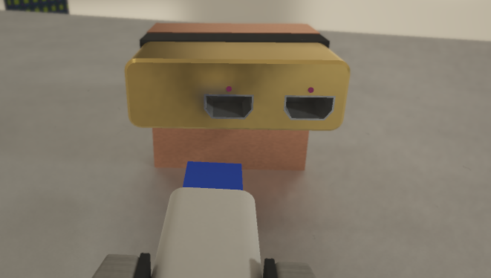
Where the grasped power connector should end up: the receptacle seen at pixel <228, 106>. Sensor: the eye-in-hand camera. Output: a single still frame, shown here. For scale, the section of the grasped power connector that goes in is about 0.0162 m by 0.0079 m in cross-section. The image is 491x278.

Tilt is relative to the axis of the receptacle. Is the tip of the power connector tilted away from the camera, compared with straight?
No

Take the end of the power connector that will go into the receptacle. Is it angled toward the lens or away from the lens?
Toward the lens

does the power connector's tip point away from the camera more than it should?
no

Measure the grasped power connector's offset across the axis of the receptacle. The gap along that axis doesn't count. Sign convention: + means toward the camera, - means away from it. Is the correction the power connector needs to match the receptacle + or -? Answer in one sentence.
The correction is +.

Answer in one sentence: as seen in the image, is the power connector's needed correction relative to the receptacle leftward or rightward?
Its needed correction is rightward.

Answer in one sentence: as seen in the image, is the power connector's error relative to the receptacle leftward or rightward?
Its error is leftward.

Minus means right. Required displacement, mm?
-5 mm
